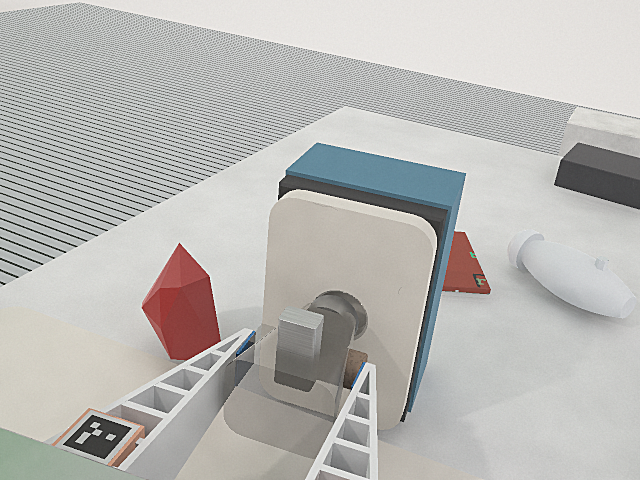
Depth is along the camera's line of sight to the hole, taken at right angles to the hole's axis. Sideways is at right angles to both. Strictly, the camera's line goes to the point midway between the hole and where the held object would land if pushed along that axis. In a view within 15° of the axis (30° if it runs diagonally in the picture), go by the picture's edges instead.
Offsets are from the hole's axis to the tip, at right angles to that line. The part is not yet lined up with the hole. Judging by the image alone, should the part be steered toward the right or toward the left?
Toward the right
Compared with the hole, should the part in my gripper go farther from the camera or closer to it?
It should go closer to the camera.
